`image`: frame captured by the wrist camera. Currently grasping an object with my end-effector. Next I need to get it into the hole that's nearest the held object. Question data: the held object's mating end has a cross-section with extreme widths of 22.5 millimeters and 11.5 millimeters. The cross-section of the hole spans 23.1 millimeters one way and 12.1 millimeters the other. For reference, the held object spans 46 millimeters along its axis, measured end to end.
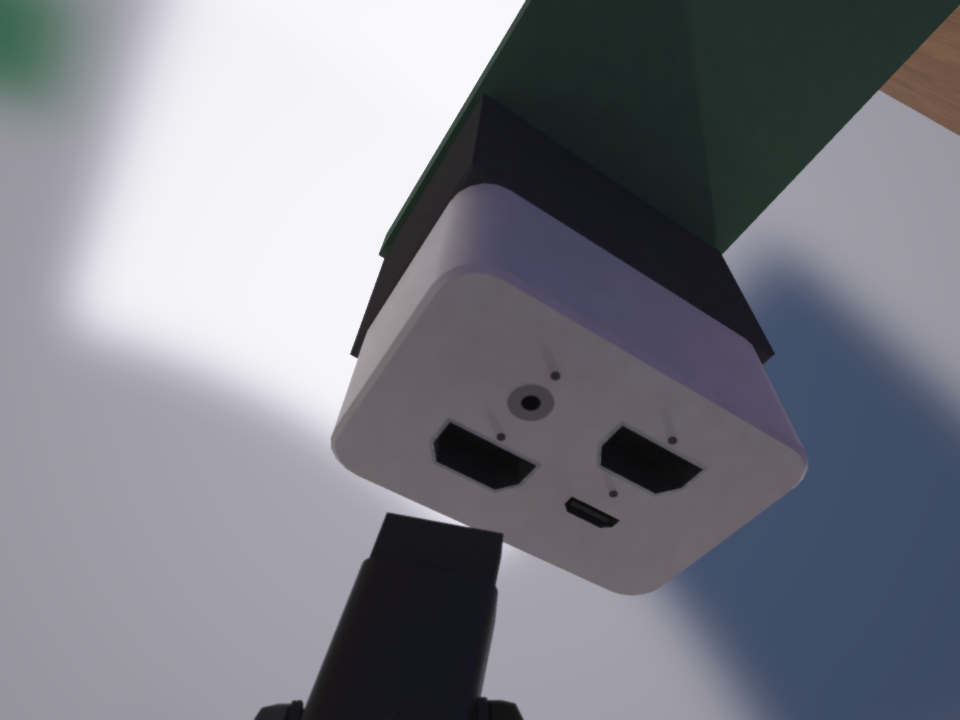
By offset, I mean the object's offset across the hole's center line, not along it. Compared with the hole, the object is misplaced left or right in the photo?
Left

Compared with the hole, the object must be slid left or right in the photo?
Right

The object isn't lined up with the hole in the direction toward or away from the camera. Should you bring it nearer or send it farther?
Farther

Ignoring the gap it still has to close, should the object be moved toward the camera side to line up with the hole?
No

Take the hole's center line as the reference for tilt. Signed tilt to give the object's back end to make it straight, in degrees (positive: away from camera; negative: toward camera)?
-2°

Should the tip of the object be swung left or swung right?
It should be swung left.

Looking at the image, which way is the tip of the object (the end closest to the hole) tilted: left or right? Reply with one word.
right

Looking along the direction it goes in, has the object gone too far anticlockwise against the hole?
Yes
